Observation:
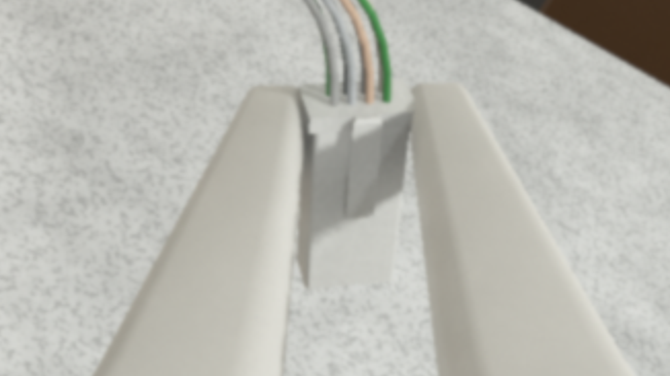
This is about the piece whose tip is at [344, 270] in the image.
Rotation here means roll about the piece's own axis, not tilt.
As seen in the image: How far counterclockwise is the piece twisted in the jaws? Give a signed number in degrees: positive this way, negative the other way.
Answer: 13

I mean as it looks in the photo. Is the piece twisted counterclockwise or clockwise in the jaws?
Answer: Counterclockwise

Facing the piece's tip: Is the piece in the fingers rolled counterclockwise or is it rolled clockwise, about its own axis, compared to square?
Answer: Clockwise
